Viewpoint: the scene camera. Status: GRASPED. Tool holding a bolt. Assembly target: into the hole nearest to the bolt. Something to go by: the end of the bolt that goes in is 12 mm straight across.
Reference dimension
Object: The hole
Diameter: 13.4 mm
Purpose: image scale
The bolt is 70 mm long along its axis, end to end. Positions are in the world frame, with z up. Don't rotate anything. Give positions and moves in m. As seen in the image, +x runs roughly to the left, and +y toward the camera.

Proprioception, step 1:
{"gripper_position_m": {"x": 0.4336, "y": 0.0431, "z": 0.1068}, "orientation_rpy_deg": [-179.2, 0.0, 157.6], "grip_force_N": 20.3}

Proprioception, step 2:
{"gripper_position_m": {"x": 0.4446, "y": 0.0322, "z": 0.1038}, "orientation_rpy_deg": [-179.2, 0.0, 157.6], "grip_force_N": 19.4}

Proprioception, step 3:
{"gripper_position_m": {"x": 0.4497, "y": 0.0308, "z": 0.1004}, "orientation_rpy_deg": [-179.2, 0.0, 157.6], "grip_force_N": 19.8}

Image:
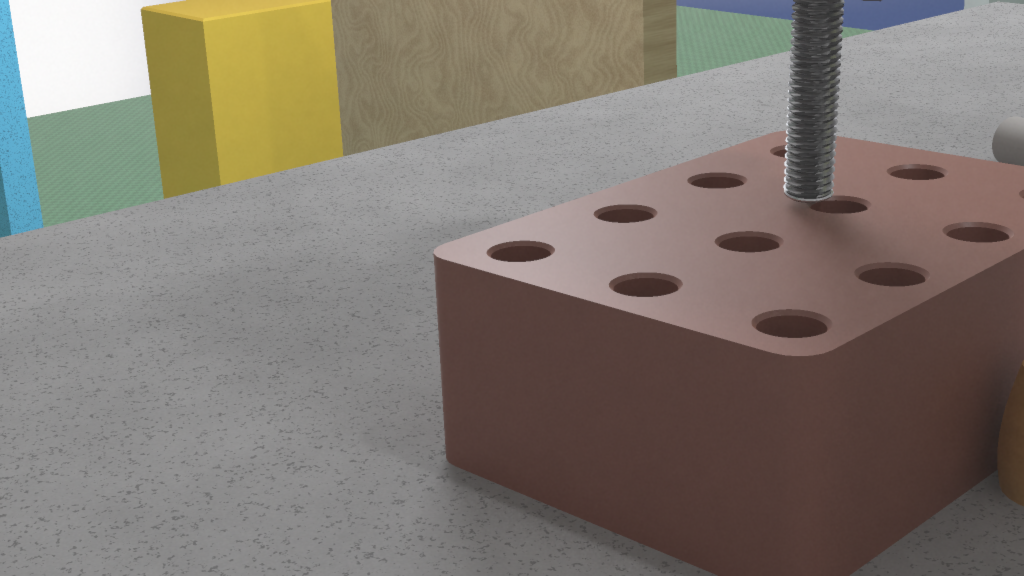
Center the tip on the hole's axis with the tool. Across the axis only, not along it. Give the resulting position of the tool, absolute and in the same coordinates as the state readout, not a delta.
{"x": 0.4427, "y": 0.0329, "z": 0.1004}
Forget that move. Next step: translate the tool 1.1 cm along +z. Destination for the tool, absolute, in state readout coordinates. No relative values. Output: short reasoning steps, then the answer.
Now at {"x": 0.4497, "y": 0.0308, "z": 0.1004}
Move by {"x": 0.0000, "y": 0.0000, "z": 0.0110}
x: 0.4497 + 0.0000 = 0.4497
y: 0.0308 + 0.0000 = 0.0308
z: 0.1004 + 0.0110 = 0.1114
So: {"x": 0.4497, "y": 0.0308, "z": 0.1114}
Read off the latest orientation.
[-179.2, 0.0, 157.6]
